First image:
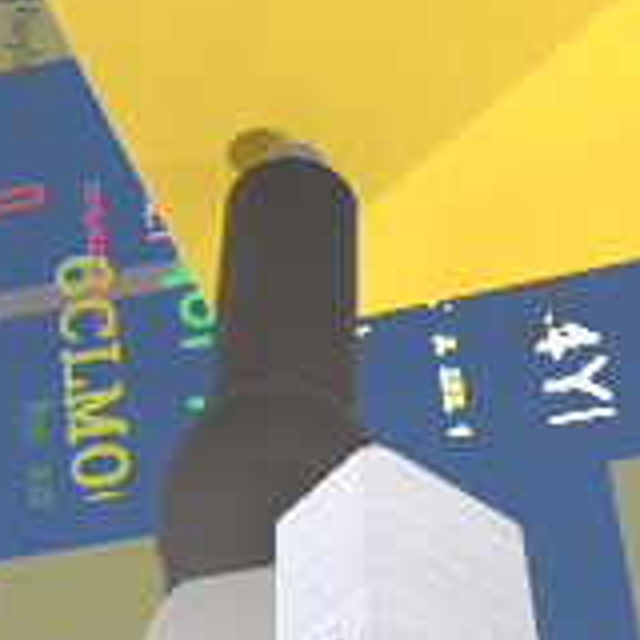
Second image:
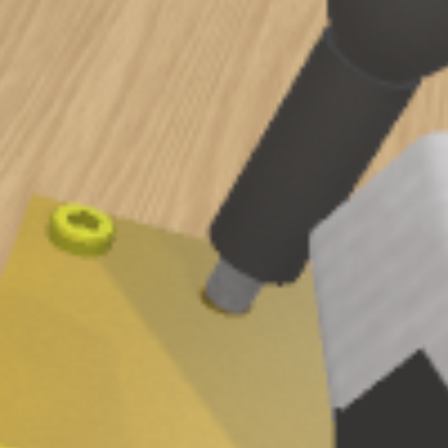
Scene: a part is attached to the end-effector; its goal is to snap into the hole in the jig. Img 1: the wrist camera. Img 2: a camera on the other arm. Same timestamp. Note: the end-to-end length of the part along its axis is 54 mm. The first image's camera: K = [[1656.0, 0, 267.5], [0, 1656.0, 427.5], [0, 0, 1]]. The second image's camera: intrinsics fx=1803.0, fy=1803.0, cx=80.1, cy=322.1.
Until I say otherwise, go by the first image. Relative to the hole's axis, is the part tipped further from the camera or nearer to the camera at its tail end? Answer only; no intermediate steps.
Nearer

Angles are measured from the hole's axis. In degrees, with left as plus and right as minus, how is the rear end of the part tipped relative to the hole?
+4°

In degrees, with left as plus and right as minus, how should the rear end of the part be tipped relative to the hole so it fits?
-4°
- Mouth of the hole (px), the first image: (261, 154)
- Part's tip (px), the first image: (294, 166)
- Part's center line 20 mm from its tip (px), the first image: (283, 355)
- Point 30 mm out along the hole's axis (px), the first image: (274, 515)
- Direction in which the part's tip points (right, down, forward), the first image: [0.04, -0.69, 0.72]
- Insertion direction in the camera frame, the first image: [-0.03, -0.82, 0.58]
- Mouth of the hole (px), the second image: (226, 299)
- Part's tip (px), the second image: (226, 296)
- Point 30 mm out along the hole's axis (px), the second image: (321, 0)
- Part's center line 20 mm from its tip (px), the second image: (335, 117)
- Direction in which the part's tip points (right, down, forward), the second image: [-0.40, 0.73, 0.55]
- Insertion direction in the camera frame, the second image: [-0.21, 0.80, 0.57]
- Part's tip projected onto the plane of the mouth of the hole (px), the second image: (221, 312)
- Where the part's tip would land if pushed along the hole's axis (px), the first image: (293, 149)
